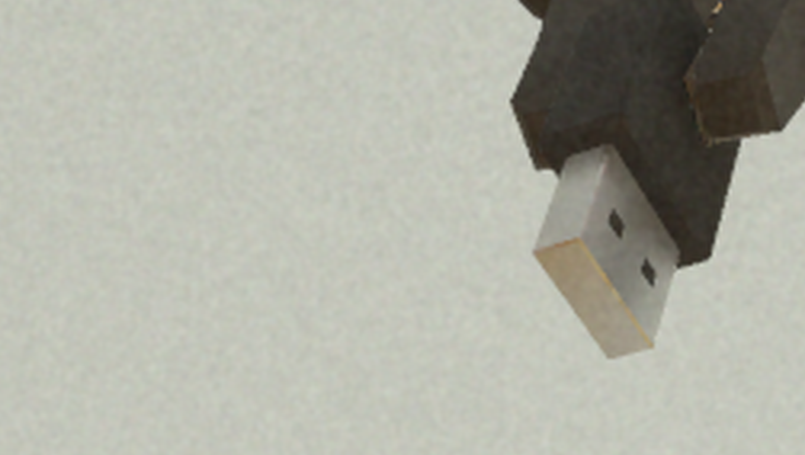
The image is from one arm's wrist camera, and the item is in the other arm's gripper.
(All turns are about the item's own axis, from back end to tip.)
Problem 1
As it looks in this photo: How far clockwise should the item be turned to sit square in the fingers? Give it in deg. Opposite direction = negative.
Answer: 9
